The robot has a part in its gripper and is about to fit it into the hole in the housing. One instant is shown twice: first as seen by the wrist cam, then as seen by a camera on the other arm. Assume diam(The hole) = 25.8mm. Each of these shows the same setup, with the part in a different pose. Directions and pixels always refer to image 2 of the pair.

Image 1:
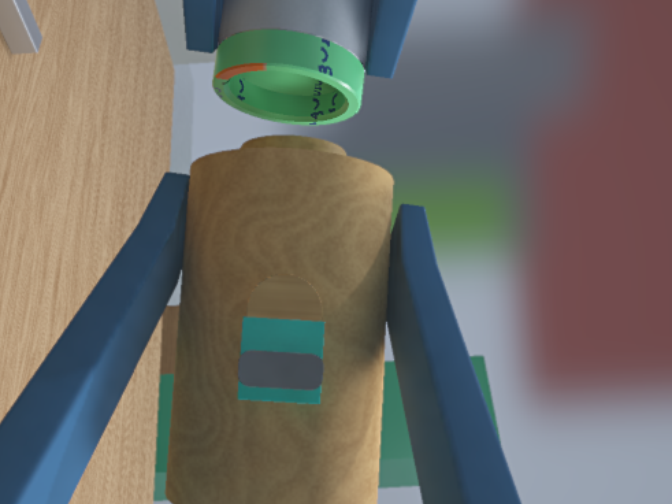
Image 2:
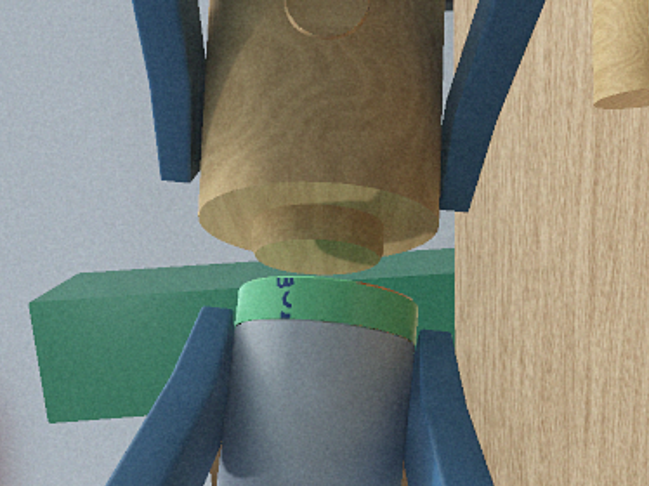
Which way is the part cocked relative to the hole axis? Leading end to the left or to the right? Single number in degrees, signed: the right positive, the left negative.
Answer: +4

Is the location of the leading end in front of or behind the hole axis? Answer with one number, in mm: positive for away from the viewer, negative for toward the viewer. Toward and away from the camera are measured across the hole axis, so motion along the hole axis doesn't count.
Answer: +7.1

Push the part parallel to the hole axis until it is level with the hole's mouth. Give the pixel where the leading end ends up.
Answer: [312, 306]

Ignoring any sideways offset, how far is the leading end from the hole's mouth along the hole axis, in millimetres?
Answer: 9.5 mm

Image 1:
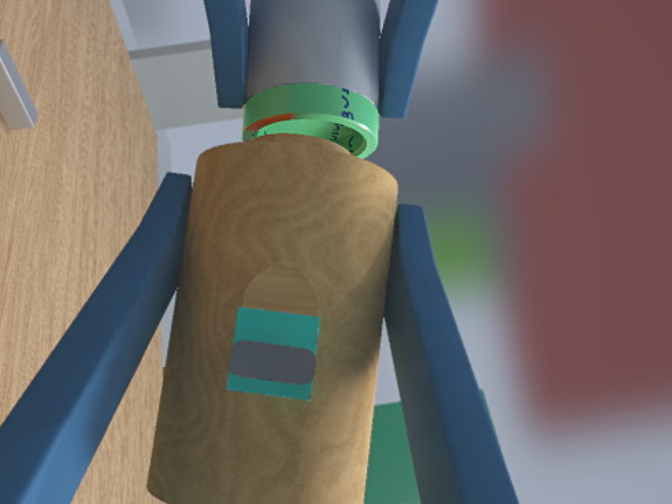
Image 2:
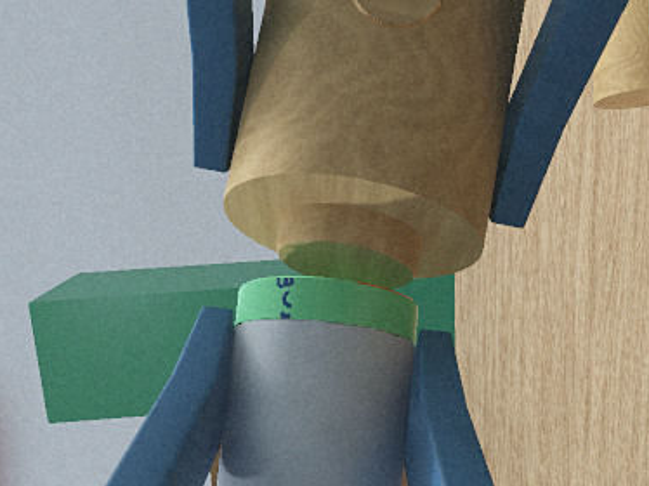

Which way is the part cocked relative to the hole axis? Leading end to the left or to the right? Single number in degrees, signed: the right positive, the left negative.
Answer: -5

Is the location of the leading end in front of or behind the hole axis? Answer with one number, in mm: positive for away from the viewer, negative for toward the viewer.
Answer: -5.9

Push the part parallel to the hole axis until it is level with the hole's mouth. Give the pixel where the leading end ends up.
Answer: [342, 293]

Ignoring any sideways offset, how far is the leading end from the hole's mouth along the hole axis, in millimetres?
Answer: 4.8 mm

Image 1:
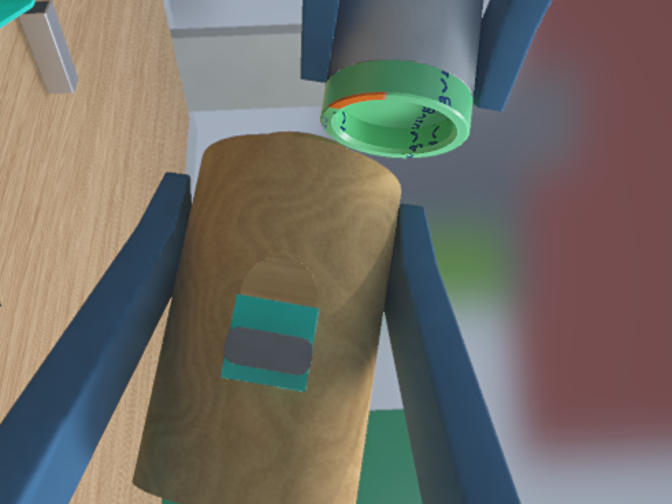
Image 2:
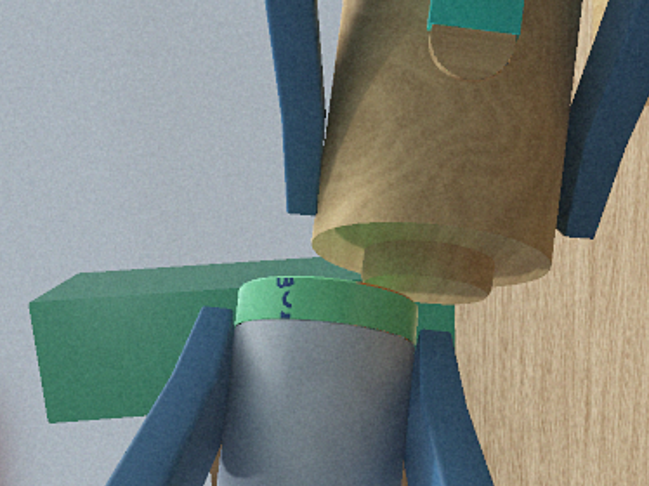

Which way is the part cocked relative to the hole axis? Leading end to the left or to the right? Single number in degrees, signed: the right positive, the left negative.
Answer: -1

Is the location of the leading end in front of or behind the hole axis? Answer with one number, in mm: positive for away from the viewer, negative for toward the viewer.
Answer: +9.7

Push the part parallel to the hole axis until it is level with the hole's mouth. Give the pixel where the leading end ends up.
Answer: [422, 319]

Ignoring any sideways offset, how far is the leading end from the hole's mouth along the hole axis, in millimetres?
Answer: 5.8 mm

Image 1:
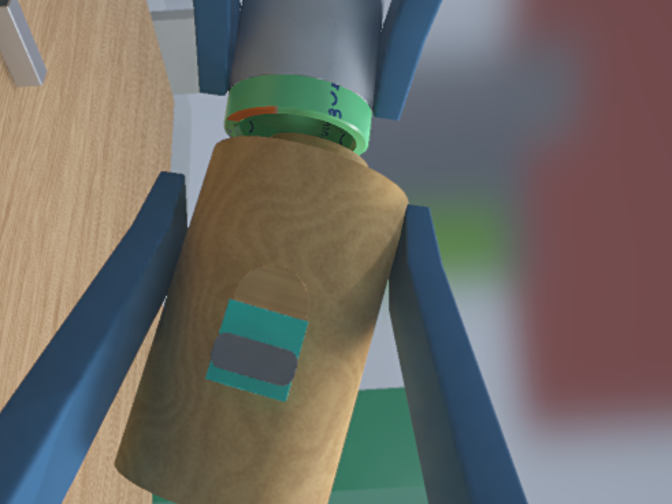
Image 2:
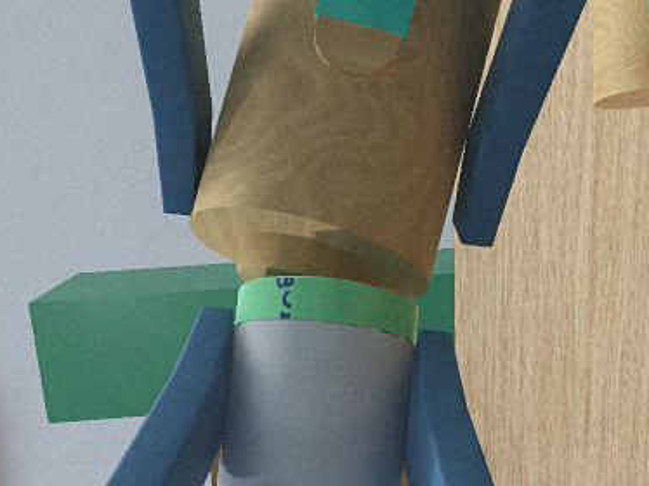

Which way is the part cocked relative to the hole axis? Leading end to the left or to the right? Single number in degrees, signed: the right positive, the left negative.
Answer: -9

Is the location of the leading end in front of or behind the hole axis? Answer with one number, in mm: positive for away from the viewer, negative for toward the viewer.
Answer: +3.7

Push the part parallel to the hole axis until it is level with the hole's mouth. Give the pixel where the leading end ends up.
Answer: [299, 301]

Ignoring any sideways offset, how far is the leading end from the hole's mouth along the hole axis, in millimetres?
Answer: 2.0 mm

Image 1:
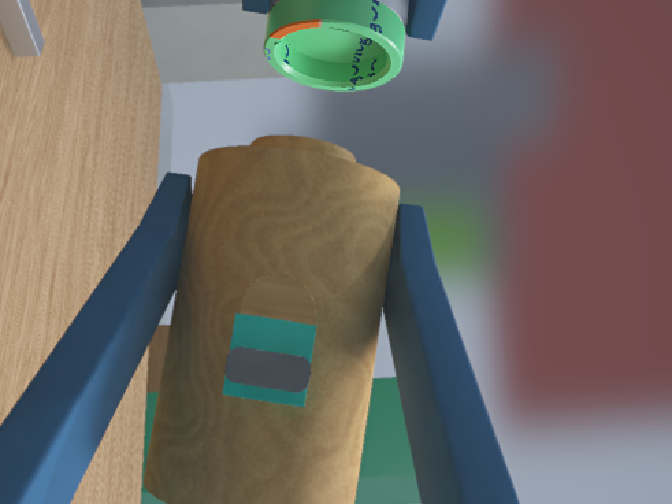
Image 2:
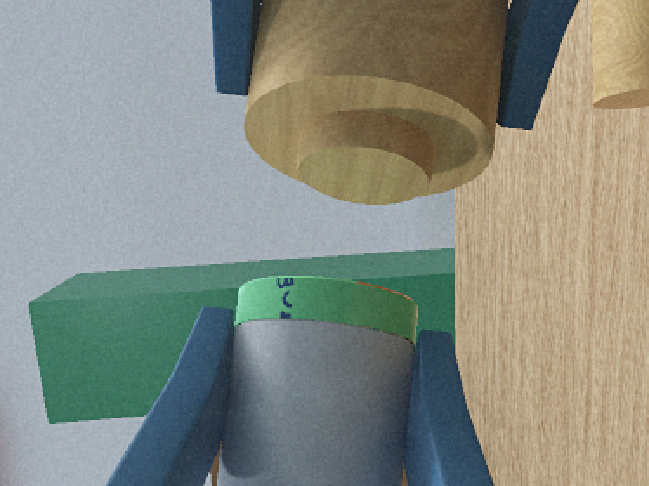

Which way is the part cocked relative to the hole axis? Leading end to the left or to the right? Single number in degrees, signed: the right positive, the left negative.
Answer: -1

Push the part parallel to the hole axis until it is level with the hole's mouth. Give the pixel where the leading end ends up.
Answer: [350, 302]

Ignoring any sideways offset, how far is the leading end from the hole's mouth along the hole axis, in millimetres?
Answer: 23.5 mm

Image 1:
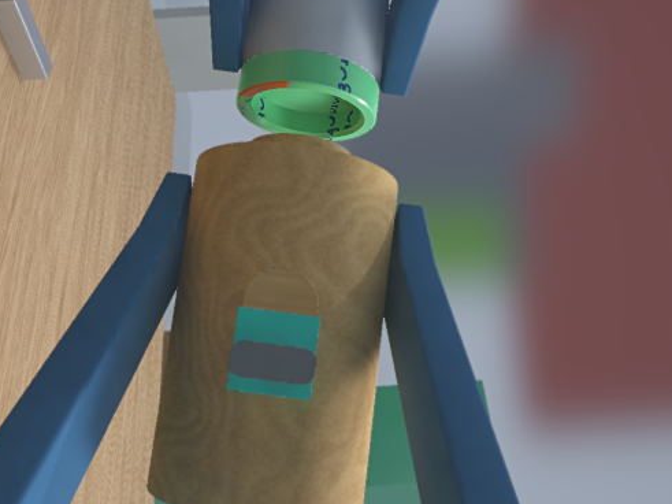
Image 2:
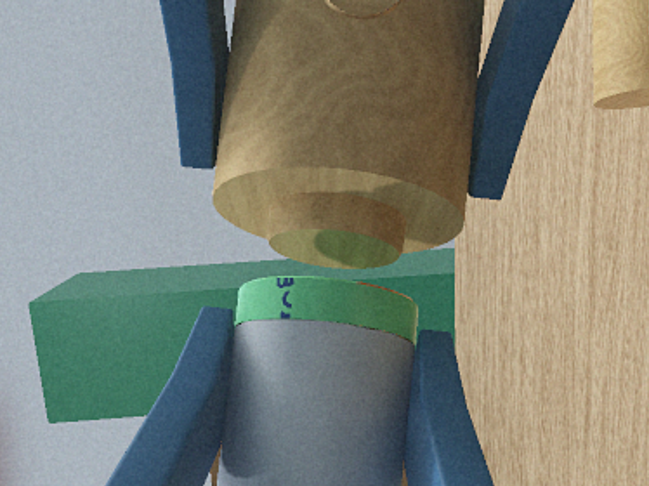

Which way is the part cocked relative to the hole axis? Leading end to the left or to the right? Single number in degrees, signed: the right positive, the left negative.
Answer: 0

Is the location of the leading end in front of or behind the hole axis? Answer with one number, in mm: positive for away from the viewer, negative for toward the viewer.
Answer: 0.0

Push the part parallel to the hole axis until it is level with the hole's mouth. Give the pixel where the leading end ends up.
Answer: [328, 299]

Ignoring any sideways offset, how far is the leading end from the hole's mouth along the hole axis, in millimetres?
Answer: 9.3 mm
